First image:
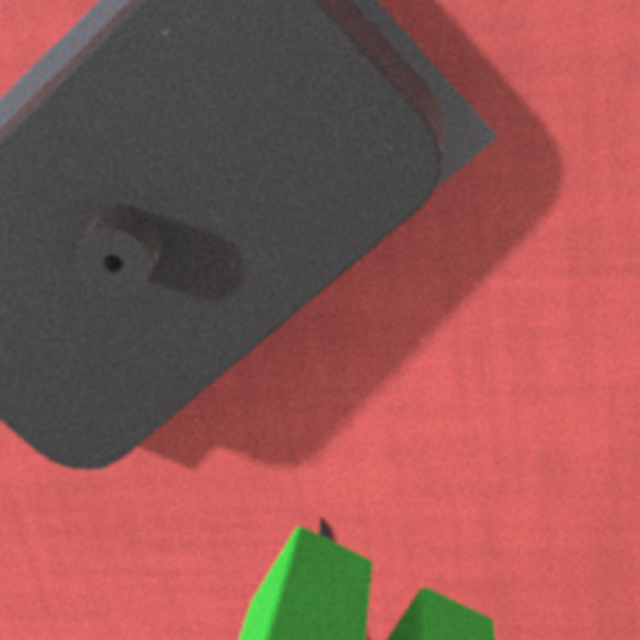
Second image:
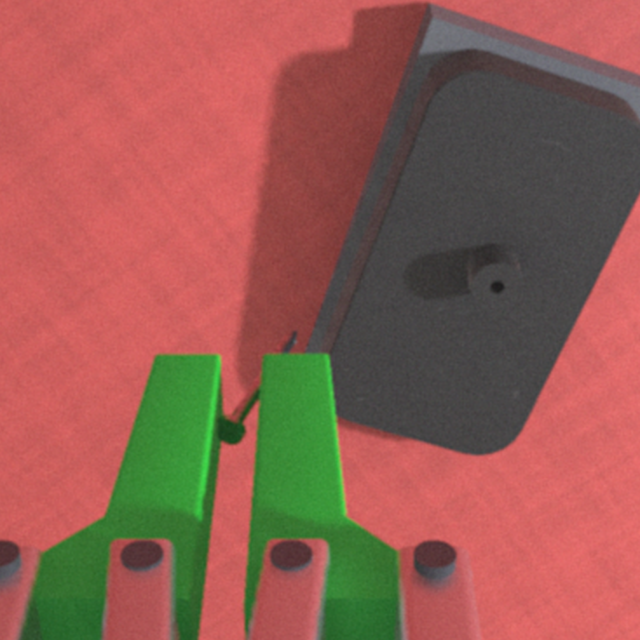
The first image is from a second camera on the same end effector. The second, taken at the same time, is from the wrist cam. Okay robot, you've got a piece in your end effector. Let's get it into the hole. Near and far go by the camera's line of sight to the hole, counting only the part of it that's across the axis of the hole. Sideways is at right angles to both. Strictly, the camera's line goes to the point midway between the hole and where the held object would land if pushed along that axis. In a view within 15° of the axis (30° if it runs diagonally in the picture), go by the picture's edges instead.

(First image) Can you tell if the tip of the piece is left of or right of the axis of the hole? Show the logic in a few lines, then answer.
Leading end at (321, 517), hole at (113, 263)
Gap along the axis ≈ 22.7 mm
Pushed straight in, it lands at (338, 419)
Its miss has a component of 261.0 px right
Scale that way ≈ 8.51 px/mm
Offset = 261.0 / 8.51 = 30.7 mm
So: Right
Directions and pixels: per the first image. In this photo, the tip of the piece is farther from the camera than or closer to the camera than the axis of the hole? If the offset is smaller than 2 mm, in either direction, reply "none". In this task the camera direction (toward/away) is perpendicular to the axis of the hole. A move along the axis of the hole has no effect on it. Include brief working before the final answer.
The first image: leading end at (321, 517), hole at (113, 263)
The second image: leading end at (296, 329), hole at (497, 287)
Let g be the gap along the axis, d the offset away from the first image's camera, and s the offset to the right in the first image
s ≈ 30.7 mm
In the first image it looks 14.9 mm out along the axis: 0.45 g + 0.88 d - 0.15 s = 14.9
In the second image it looks -0.9 mm out along the axis: 0.47 g - 0.88 d - 0.08 s = -0.9
Solving: g = 22.9 mm, d = 10.5 mm
So: Farther
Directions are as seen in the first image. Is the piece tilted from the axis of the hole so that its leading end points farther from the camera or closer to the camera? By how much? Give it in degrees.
1 degree closer
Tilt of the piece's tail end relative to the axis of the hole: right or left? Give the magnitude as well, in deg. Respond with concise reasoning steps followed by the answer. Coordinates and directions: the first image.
Leading end at (321, 517)
10 mm back along its center line: (340, 574)
If it were straight, that would be at (312, 567)
The difference has a component of 29.1 px right
At about 9.3 px/mm, that's 29.1 / 9.3 = 3.1 mm
Its tail end leans asin(3.1 / 10) = 18° that way, so its leading end points left
So: 18 degrees right
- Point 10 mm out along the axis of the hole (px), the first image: (95, 300)
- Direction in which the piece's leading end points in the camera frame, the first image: [-0.27, -0.65, 0.71]
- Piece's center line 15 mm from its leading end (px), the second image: (260, 383)
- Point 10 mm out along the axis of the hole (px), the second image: (504, 316)
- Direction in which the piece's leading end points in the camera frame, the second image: [0.31, -0.53, 0.79]
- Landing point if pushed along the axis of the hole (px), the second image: (299, 260)
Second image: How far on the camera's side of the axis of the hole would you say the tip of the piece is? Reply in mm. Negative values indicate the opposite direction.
8.5
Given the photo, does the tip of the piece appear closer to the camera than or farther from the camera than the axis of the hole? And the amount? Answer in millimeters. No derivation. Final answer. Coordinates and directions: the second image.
8.5 mm closer
